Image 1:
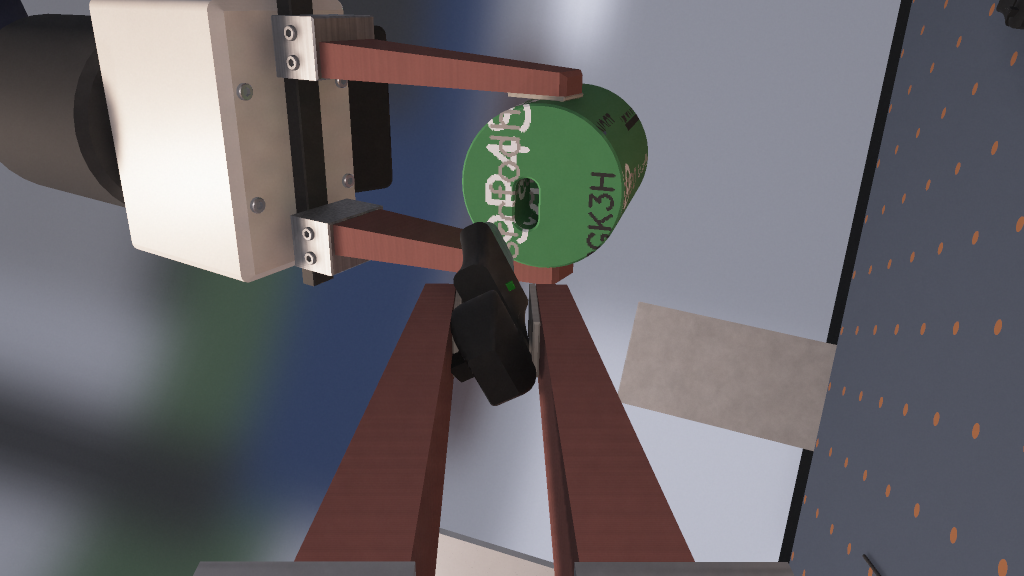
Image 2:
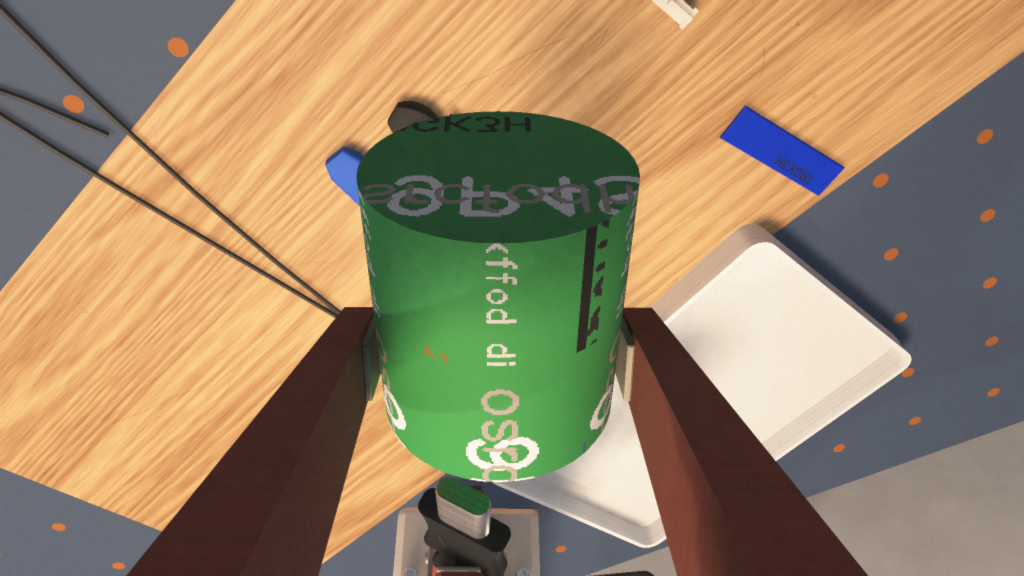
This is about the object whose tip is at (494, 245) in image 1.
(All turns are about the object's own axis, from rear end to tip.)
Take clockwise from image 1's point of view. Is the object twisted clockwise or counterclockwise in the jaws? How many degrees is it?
counterclockwise, 27°

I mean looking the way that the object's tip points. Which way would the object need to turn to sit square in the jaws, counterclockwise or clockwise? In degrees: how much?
clockwise, 27°

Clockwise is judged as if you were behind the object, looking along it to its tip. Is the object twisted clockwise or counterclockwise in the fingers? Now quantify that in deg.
counterclockwise, 27°

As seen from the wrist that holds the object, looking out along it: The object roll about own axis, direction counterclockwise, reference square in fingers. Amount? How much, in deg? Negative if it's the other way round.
+27

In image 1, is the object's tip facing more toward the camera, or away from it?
away
